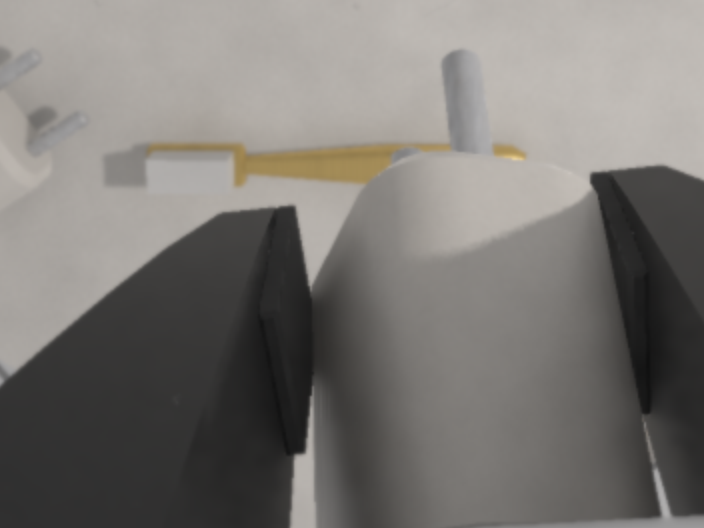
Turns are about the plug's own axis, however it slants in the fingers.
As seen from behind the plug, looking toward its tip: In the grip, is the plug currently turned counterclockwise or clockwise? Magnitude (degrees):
clockwise, 23°

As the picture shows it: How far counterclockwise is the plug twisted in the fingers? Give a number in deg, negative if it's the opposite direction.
-23

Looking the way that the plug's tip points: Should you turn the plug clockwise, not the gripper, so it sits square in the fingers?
no

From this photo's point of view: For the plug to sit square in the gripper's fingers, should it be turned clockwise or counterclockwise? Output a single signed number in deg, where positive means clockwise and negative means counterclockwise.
-23
